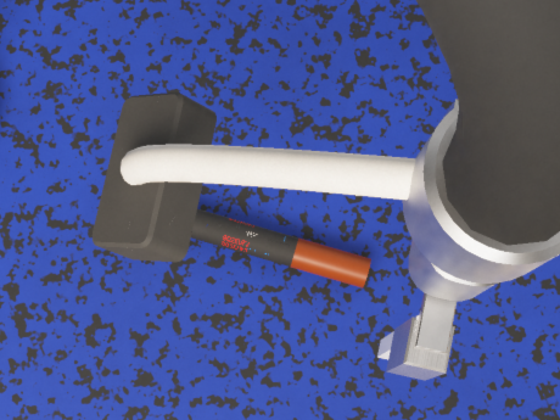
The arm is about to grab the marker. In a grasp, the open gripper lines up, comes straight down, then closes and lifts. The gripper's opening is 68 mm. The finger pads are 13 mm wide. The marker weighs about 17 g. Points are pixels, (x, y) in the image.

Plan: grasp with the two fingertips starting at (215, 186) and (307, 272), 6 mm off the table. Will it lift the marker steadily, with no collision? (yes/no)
no
